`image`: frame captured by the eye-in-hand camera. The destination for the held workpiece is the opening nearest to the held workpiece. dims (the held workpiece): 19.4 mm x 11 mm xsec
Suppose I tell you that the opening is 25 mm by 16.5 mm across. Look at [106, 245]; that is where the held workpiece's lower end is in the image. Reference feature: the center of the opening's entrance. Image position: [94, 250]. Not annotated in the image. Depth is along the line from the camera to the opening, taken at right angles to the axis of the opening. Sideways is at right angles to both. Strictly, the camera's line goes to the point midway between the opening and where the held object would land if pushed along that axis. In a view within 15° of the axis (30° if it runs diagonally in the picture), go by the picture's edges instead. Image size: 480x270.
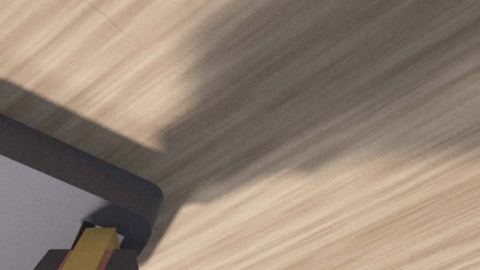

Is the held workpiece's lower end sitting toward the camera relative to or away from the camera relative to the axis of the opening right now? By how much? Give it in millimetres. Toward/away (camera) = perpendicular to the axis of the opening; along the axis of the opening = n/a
Toward, 4.9 mm

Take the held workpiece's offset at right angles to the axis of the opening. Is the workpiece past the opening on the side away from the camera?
No

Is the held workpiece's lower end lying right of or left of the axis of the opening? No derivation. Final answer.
Right

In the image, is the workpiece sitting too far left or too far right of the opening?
Right

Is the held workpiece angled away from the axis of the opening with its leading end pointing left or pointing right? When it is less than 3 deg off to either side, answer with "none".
none

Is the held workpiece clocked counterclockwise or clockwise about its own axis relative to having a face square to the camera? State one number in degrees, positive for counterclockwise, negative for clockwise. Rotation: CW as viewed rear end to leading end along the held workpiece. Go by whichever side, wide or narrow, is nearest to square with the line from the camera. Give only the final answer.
28

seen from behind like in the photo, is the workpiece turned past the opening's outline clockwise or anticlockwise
anticlockwise

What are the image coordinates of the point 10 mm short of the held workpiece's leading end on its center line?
[96, 266]

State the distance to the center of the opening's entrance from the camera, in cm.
14.6 cm

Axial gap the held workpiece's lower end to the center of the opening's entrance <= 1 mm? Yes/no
Yes

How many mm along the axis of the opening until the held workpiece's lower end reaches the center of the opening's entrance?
0.3 mm

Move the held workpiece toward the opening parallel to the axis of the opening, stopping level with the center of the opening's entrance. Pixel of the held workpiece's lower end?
[106, 245]

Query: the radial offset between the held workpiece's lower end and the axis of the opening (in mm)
5.9 mm
